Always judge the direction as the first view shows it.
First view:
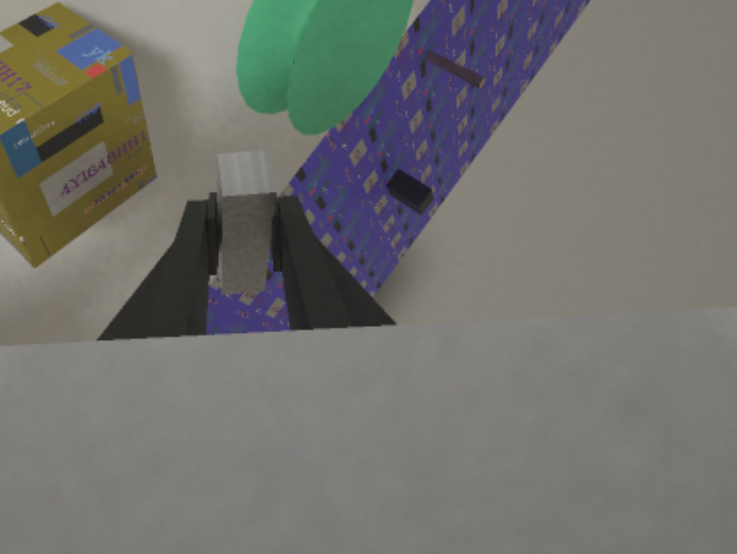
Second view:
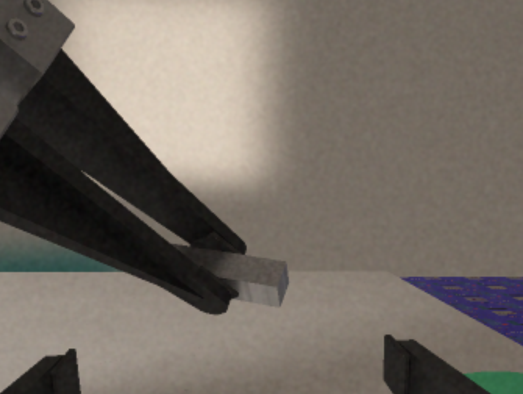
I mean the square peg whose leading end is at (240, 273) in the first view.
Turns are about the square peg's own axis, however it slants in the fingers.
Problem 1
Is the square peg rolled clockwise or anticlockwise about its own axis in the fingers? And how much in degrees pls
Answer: 5 degrees anticlockwise
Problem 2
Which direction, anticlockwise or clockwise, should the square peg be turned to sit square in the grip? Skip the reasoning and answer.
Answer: clockwise
